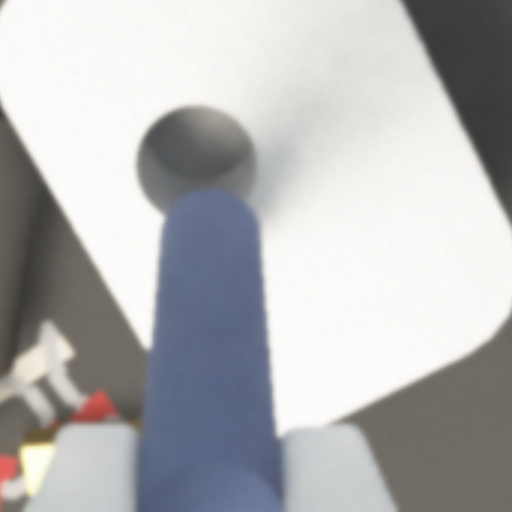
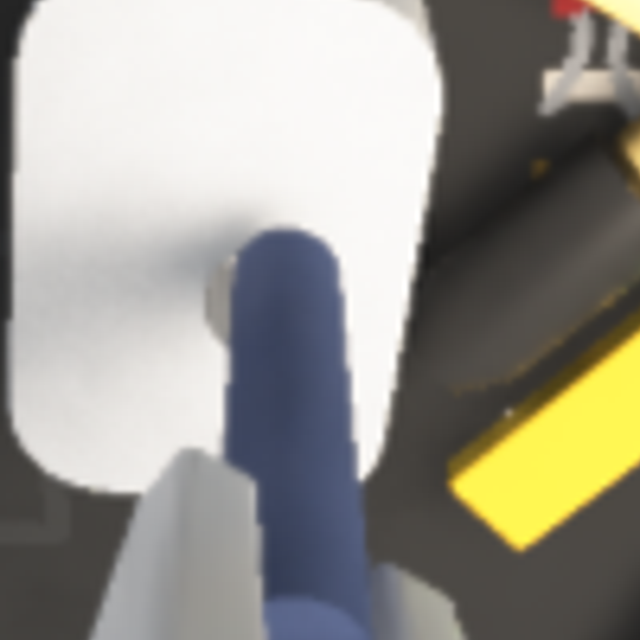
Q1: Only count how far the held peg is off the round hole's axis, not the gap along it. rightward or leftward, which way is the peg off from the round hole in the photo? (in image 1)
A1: rightward
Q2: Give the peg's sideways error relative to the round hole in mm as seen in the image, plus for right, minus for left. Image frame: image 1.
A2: +2 mm
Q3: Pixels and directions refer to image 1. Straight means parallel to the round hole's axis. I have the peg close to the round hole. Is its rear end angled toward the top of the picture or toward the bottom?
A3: Bottom
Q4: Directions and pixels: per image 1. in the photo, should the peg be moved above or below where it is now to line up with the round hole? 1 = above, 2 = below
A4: 1
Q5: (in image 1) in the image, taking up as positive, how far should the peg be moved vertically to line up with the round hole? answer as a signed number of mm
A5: +7 mm
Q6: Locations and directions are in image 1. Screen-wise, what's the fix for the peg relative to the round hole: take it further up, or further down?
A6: Take it further up on the screen.
